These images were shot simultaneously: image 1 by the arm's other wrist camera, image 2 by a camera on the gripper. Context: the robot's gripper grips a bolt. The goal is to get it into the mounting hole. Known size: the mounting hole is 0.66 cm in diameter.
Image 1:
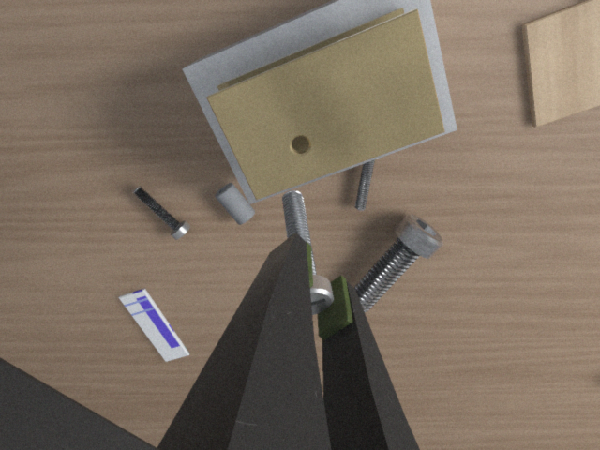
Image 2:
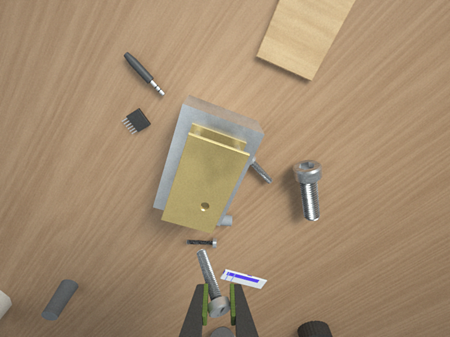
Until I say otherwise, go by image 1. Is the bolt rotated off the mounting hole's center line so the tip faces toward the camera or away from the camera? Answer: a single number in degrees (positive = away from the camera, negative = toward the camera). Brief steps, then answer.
Tip at (292, 197)
10 mm back along its center line: (296, 224)
If it were straight, that would be at (291, 213)
The difference has a component of 11.5 px away from the camera
At about 3.39 px/mm, that's 11.5 / 3.39 = 3.4 mm
Its rear end leans asin(3.4 / 10) = 20° that way, so its tip points toward the camera
Answer: -20
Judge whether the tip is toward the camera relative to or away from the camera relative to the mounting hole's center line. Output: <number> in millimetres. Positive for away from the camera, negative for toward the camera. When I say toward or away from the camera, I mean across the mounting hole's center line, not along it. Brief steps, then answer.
Image 1: tip at (292, 197), mounting hole at (300, 145)
Image 2: tip at (201, 252), mounting hole at (204, 206)
Let g be the gap along the axis, d the offset away from image 1's camera, and s the offset to the right in image 1
s ≈ -2.2 mm
In image 1 it looks 14.2 mm out along the axis: 0.31 g + 0.95 d + 0.02 s = 14.2
In image 2 it looks 26.6 mm out along the axis: 0.61 g + 0.47 d - 0.64 s = 26.6
Solving: g = 39.7 mm, d = 2.0 mm
Answer: 2.0
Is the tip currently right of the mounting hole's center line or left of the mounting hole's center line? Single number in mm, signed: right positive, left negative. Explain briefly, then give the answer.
Tip at (292, 197), mounting hole at (300, 145)
Gap along the axis ≈ 39.5 mm
Pushed straight in, it lands at (294, 151)
Its miss has a component of 6.1 px left
Scale that way ≈ 2.76 px/mm
Offset = 6.1 / 2.76 = 2.2 mm
Answer: -2.2
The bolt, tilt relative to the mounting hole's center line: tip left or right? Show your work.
Tip at (292, 197)
10 mm back along its center line: (296, 224)
If it were straight, that would be at (291, 213)
The difference has a component of 4.9 px right
At about 3.84 px/mm, that's 4.9 / 3.84 = 1.3 mm
Its rear end leans asin(1.3 / 10) = 7° that way, so its tip points left
Answer: left
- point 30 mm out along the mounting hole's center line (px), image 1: (300, 177)
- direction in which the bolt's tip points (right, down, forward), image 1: [-0.12, -0.75, 0.65]
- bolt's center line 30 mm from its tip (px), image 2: (217, 303)
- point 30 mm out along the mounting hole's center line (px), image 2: (201, 236)
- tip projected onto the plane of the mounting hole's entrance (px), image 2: (205, 210)
